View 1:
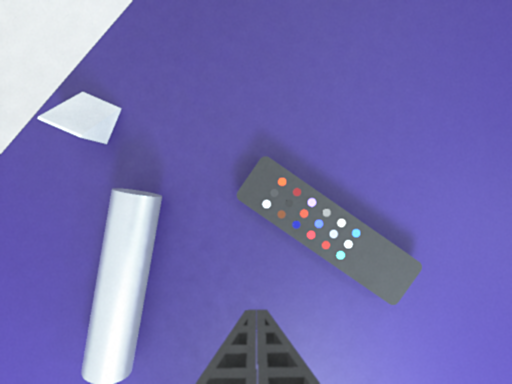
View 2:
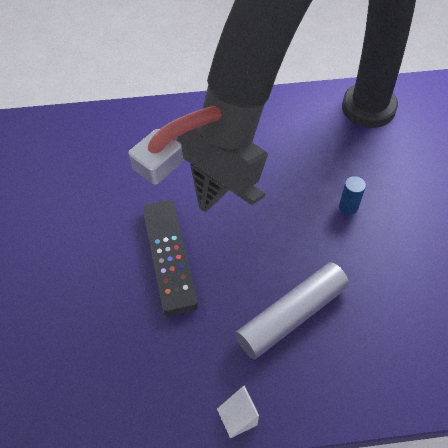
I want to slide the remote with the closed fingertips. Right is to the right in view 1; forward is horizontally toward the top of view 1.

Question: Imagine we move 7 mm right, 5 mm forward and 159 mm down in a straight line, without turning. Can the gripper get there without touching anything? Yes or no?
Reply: Yes
